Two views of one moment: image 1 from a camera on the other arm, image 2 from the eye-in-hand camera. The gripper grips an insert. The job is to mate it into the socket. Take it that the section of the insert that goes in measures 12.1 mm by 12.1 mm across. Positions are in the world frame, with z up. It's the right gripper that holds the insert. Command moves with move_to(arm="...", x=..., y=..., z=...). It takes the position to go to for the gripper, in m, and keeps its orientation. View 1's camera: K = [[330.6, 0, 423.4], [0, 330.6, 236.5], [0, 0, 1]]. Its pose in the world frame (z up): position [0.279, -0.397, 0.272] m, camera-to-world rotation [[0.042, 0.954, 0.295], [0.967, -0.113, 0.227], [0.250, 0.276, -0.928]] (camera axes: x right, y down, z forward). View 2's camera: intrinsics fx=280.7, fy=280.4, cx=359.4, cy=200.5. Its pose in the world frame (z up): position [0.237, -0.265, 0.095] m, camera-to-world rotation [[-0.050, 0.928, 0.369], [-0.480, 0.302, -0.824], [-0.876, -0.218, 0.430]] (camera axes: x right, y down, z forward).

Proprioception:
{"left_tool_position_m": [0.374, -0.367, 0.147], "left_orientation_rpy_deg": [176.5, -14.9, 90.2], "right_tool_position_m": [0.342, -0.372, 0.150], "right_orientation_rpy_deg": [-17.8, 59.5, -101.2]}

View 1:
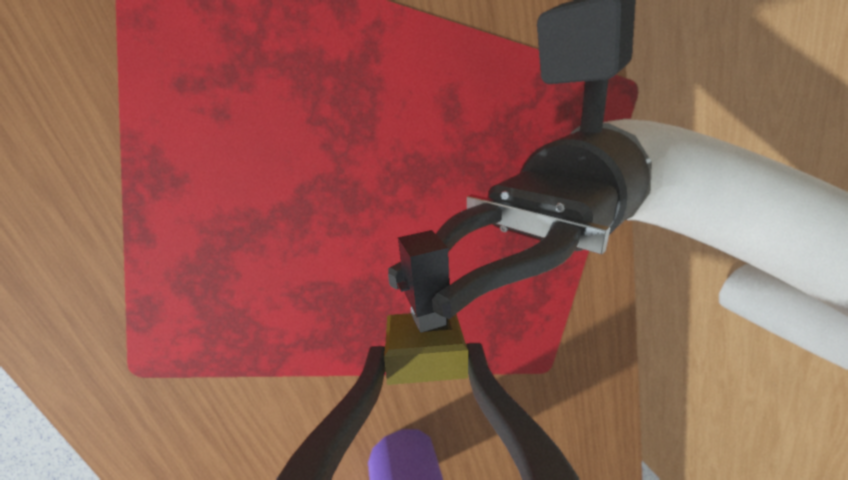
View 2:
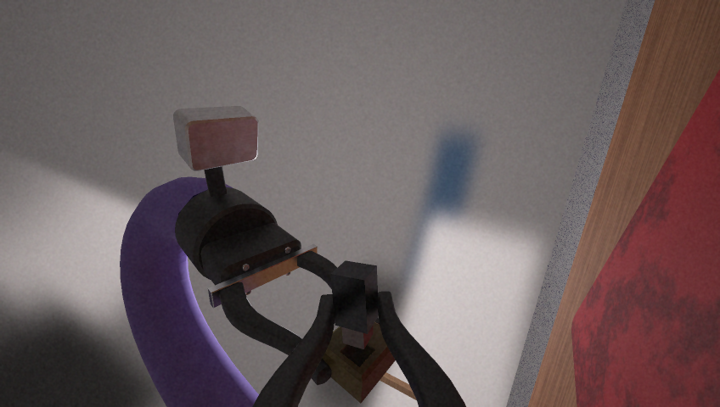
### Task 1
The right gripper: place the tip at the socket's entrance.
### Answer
move_to(arm="right", x=0.345, y=-0.368, z=0.148)
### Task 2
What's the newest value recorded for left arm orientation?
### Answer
[176.5, -14.9, 90.2]
